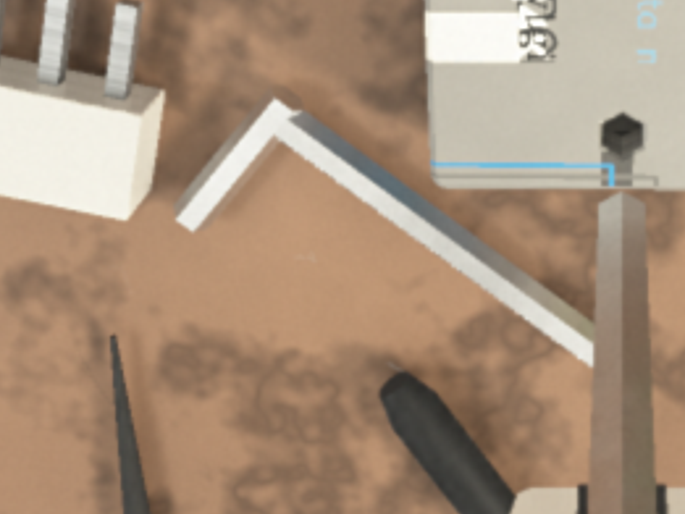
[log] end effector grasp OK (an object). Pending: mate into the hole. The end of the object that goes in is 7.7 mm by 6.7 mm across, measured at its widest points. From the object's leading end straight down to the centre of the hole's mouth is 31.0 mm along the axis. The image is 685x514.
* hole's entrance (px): [622, 136]
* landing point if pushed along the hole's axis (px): [622, 131]
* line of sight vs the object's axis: 26°
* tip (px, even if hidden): [622, 214]
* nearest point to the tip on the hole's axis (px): [622, 219]
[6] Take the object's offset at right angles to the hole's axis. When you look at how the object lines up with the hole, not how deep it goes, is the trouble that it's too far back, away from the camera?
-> No
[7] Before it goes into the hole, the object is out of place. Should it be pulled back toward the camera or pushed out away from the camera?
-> Pushed out
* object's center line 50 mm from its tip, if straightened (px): [622, 418]
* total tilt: 0°
